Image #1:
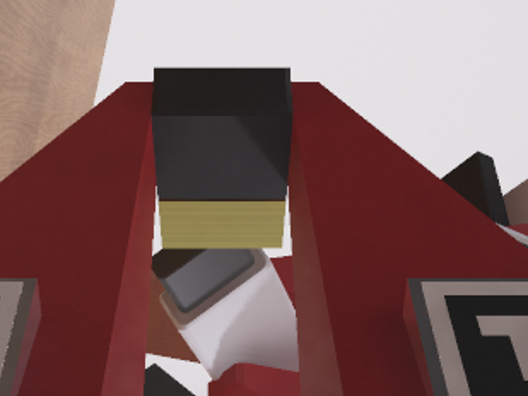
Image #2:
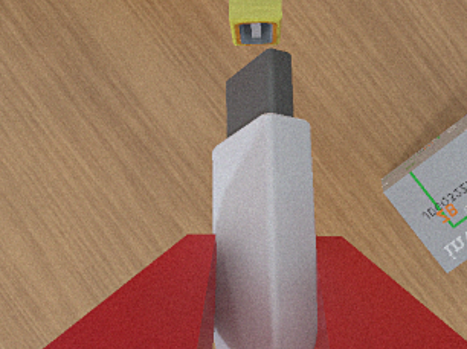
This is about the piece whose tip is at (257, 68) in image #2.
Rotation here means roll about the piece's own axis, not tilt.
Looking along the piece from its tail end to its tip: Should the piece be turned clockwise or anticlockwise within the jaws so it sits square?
Anticlockwise
